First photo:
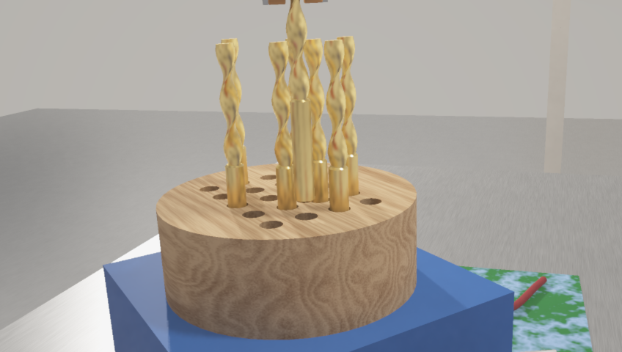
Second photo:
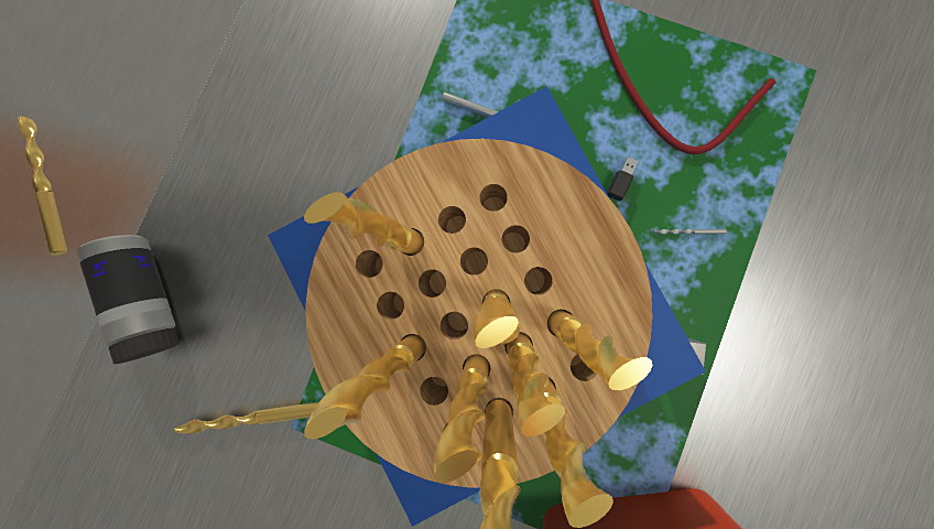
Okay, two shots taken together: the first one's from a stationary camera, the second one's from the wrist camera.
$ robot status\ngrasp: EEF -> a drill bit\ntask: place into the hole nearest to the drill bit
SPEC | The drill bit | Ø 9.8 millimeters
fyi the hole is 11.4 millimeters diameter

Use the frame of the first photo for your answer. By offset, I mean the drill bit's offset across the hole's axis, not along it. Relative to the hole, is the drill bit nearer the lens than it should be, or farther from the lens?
Farther
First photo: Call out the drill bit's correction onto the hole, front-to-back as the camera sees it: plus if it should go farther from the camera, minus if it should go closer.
-2 mm
